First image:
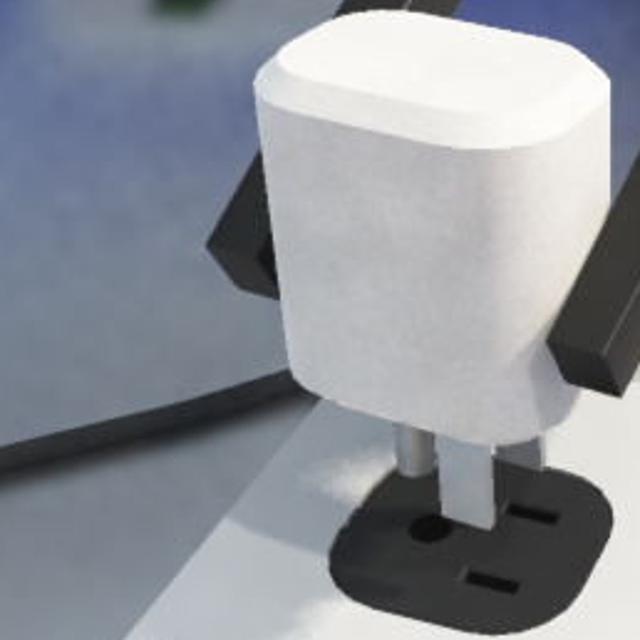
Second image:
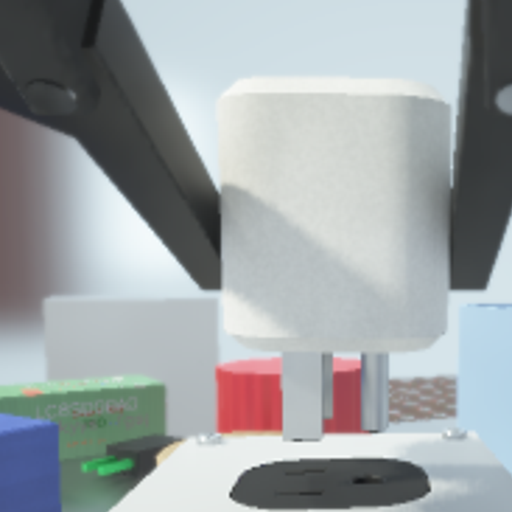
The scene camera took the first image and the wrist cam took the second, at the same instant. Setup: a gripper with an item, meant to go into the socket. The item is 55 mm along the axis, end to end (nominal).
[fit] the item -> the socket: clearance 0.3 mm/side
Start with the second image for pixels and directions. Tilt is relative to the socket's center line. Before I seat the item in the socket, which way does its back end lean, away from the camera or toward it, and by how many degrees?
Toward the camera, by 5 degrees.

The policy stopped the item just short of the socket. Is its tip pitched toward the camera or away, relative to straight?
Its tip is pitched away from the camera.

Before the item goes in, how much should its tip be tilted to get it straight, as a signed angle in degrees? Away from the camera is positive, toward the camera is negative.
-5°

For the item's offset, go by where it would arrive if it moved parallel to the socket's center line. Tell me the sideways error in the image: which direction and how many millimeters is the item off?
Right, 1 mm
